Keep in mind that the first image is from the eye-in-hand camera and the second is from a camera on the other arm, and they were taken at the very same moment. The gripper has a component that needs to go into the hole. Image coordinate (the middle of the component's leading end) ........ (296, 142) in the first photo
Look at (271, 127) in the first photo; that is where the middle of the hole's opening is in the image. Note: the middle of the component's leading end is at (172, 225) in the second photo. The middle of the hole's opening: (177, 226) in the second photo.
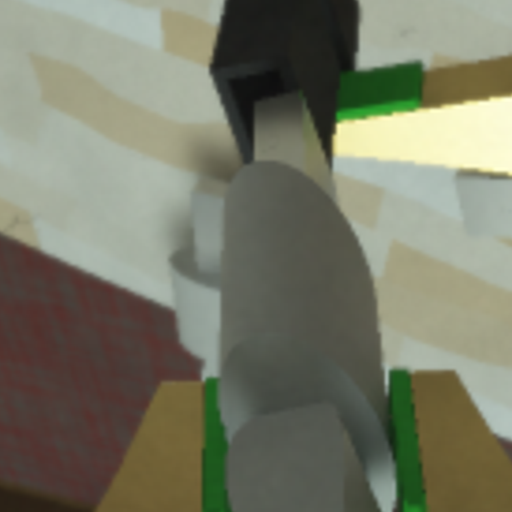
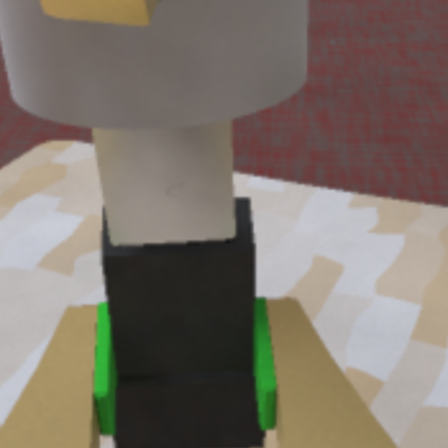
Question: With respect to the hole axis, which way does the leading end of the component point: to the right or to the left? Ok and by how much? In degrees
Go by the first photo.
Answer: Left, 5.4 degrees
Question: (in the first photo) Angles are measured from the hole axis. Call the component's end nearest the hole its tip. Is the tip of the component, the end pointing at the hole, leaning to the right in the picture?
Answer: No
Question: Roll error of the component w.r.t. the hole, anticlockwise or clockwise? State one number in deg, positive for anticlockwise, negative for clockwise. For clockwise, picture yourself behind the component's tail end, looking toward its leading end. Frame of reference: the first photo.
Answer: 0.6
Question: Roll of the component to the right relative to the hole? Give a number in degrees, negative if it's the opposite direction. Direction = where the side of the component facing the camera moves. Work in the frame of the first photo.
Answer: -0.6
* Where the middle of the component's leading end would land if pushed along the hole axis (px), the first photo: (298, 125)
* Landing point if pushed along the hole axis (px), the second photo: (173, 244)
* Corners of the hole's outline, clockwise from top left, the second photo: (117, 211), (236, 207), (240, 240), (115, 245)
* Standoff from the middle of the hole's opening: 3.0 mm
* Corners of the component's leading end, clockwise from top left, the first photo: (256, 101), (300, 90), (334, 181), (291, 192)
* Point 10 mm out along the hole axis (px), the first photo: (262, 184)
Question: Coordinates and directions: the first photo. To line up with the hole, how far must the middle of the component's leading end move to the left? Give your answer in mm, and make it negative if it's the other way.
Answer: 2.8
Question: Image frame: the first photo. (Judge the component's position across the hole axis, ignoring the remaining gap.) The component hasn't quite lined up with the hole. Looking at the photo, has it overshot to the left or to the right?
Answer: It has overshot to the right.
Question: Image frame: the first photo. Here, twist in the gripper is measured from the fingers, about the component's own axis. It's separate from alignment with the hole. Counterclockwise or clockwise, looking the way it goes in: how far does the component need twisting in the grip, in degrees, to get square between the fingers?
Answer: clockwise, 13.9 degrees
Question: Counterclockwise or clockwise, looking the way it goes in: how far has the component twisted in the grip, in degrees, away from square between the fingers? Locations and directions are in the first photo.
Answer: counterclockwise, 13.9 degrees
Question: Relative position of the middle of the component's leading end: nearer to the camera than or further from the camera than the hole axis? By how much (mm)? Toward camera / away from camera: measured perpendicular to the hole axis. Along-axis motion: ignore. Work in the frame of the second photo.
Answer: Nearer, 2.8 mm
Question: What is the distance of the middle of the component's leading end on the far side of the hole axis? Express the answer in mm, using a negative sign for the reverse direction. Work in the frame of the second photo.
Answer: -2.8
